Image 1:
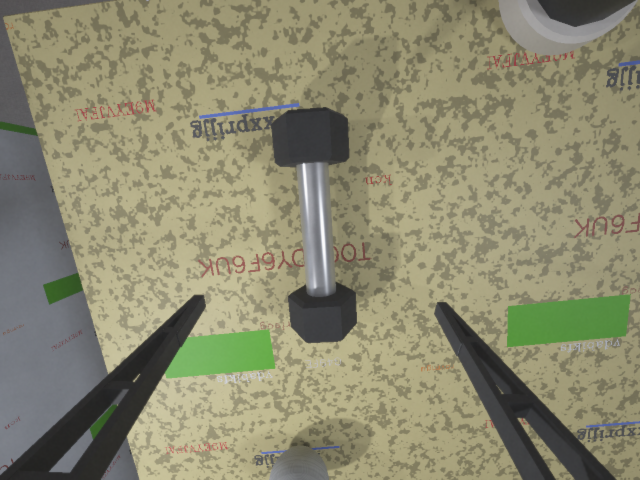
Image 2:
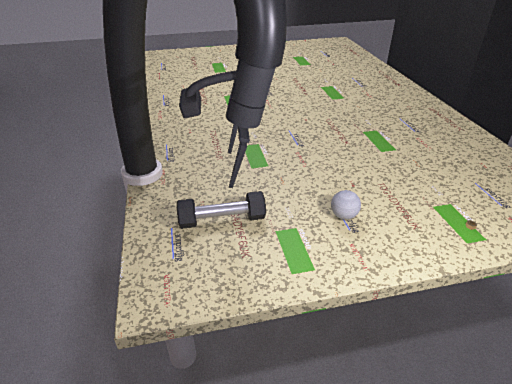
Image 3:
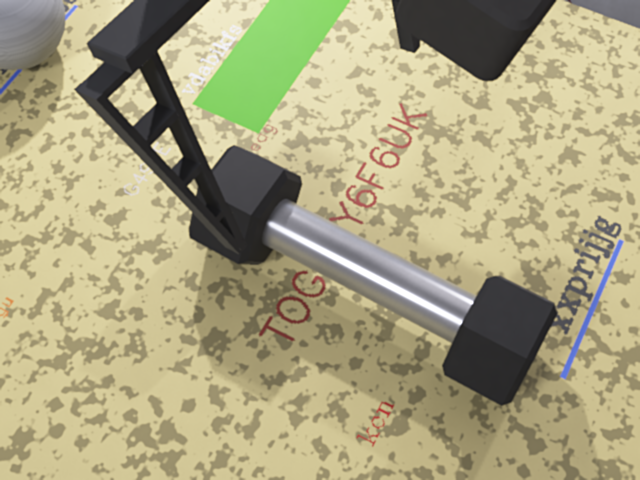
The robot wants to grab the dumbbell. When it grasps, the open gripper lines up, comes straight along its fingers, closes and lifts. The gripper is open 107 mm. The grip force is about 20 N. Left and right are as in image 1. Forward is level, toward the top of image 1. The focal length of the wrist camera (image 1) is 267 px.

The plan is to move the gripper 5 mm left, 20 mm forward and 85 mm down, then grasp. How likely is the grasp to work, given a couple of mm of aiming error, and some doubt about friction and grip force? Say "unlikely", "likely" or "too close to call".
too close to call
